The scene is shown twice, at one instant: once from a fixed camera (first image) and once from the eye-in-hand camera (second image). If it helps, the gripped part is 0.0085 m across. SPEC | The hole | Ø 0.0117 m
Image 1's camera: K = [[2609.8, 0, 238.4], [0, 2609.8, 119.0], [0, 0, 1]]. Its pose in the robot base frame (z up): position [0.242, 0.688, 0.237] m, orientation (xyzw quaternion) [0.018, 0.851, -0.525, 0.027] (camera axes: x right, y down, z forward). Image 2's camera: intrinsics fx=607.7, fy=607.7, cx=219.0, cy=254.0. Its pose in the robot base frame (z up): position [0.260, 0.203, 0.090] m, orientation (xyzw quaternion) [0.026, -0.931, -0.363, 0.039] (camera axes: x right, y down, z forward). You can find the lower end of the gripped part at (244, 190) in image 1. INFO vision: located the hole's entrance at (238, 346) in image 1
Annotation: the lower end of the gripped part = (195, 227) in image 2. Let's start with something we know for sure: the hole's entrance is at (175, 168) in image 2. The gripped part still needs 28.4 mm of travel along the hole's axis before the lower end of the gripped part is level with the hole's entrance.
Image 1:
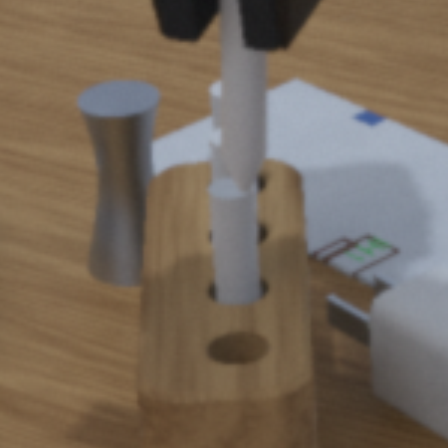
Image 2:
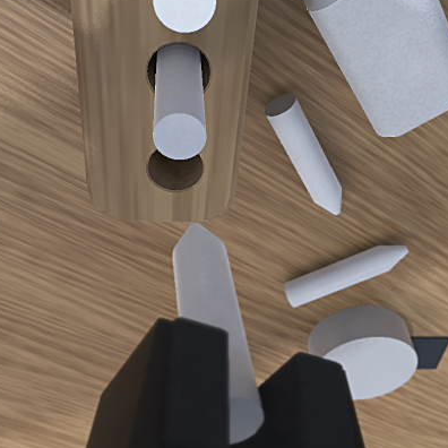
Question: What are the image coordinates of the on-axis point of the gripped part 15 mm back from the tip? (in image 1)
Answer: (244, 113)

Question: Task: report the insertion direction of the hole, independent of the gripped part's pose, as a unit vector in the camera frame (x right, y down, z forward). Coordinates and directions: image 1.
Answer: [0.06, 0.89, 0.45]

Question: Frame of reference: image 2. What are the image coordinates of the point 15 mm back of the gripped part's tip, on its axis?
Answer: (204, 284)

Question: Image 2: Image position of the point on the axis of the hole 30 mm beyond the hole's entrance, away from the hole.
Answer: (176, 268)

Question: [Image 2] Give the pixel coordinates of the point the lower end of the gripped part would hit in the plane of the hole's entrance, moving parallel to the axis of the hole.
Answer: (191, 136)

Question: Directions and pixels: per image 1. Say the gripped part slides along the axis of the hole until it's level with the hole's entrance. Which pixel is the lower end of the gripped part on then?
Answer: (254, 323)

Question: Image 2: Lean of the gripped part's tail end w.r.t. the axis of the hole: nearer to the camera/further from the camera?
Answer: nearer

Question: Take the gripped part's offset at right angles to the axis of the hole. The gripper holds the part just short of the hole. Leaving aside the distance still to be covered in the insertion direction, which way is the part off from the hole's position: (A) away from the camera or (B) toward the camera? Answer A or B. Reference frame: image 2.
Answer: B

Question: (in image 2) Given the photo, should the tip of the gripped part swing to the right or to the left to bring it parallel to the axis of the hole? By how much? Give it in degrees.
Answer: 4° right

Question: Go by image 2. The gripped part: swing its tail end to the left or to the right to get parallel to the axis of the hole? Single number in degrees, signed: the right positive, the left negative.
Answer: -4

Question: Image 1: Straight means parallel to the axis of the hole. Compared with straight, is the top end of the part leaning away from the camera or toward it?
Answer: Away

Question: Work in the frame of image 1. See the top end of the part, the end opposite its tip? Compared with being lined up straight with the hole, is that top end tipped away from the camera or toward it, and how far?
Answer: Away from the camera, 6 degrees.
